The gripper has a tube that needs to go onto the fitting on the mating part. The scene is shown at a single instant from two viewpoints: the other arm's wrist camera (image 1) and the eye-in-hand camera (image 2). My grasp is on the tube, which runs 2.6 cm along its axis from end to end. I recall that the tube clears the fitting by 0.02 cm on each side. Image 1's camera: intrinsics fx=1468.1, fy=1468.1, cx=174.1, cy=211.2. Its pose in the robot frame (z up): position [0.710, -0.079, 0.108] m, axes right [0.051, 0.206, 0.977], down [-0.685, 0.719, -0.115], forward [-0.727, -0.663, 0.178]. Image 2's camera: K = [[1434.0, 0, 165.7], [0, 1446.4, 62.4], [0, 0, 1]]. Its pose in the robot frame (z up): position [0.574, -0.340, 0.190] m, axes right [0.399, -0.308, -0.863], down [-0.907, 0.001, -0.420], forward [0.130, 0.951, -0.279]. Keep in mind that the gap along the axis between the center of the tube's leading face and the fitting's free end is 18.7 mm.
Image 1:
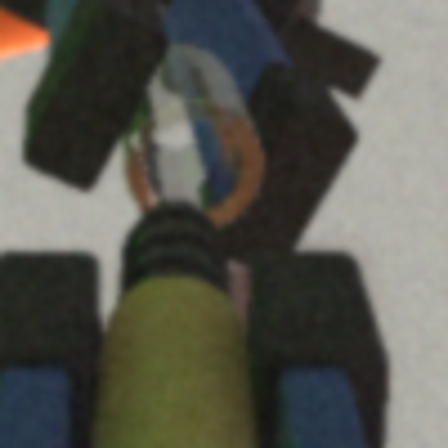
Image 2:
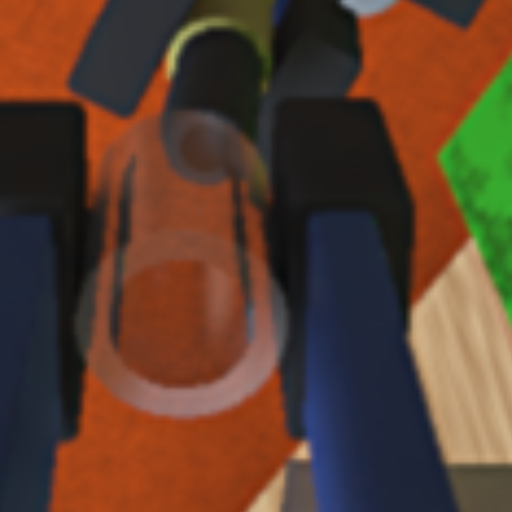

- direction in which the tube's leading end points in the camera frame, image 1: [0.08, 0.36, -0.93]
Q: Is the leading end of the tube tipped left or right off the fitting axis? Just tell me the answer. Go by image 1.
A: right
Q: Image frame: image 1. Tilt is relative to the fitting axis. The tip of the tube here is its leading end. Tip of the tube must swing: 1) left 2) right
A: 1
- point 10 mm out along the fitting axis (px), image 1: [174, 207]
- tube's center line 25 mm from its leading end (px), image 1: [177, 108]
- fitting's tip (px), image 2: [205, 148]
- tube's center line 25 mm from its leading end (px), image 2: [181, 317]
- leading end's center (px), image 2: [180, 191]
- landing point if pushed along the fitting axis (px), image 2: [194, 123]
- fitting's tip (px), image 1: [174, 236]
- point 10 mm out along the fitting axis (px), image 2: [198, 183]
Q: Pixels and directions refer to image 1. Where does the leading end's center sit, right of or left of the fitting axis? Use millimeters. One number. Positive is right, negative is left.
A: 3
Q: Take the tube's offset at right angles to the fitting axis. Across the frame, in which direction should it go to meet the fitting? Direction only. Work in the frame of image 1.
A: left
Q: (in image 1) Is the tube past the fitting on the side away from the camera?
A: No
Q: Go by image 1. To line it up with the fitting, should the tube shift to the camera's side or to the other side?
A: the other side
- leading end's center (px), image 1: [194, 167]
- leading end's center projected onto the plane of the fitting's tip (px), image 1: [196, 220]
